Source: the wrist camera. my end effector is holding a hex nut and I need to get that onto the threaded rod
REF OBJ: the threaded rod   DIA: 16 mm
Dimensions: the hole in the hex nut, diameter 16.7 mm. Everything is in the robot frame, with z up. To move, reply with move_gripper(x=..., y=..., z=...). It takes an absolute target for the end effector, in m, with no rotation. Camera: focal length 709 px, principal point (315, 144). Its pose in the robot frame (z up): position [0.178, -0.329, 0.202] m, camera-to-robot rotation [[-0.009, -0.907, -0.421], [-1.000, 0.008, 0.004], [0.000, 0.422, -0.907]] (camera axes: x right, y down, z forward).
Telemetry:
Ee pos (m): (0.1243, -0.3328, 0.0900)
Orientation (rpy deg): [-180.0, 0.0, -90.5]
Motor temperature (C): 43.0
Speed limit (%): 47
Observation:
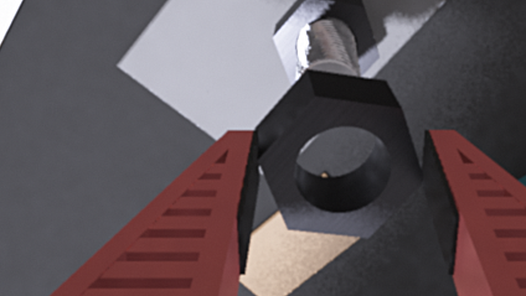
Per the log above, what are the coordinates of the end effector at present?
(0.1243, -0.3328, 0.0900)
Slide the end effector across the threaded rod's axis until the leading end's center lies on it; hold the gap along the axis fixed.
move_gripper(x=0.1220, y=-0.3326, z=0.0900)
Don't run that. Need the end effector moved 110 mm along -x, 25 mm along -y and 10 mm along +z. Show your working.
Now at (0.1243, -0.3328, 0.0900)
Move by (-0.1100, -0.0250, 0.0100)
x: 0.1243 - 0.1100 = 0.0143
y: -0.3328 - 0.0250 = -0.3578
z: 0.0900 + 0.0100 = 0.1000
Answer: move_gripper(x=0.0143, y=-0.3578, z=0.1000)
